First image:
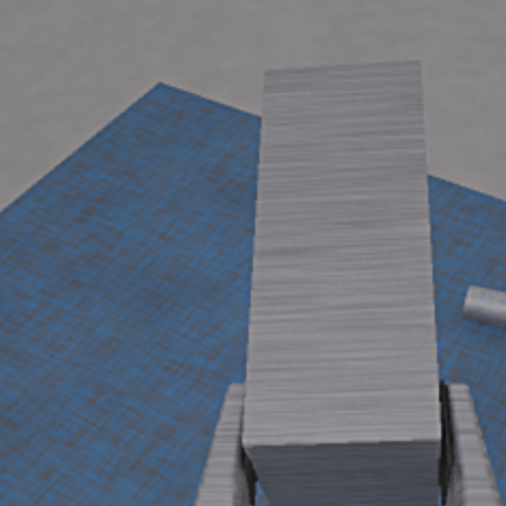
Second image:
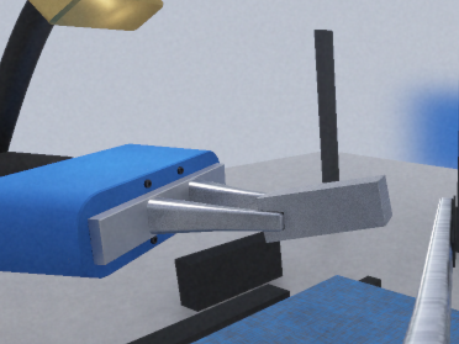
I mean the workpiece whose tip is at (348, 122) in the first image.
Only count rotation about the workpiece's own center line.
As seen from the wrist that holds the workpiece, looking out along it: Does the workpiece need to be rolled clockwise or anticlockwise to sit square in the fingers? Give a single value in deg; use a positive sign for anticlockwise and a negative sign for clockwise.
-4
